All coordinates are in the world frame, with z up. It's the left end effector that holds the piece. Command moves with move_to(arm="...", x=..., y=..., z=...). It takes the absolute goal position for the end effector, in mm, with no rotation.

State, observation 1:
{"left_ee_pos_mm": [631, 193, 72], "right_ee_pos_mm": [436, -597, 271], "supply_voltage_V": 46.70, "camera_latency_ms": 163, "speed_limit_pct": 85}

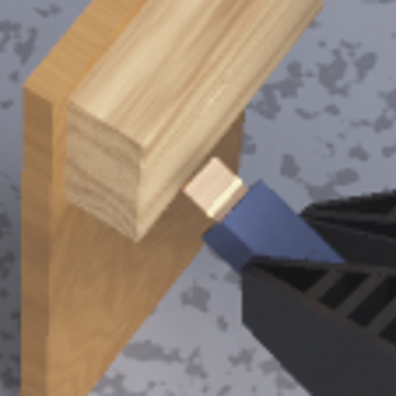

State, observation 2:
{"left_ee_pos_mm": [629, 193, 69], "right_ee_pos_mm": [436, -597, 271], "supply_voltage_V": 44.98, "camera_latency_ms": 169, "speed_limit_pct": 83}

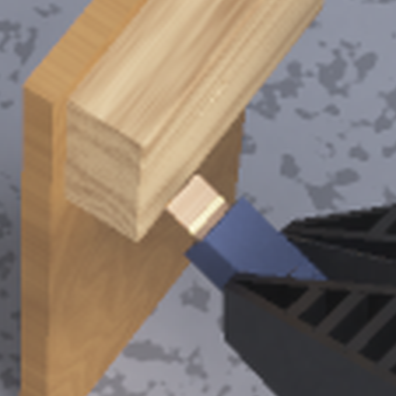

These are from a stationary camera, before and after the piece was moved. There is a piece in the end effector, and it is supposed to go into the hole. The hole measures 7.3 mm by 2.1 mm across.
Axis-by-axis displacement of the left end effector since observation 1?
[-2, 0, -3]

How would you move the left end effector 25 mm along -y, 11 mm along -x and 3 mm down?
move_to(arm="left", x=618, y=168, z=66)
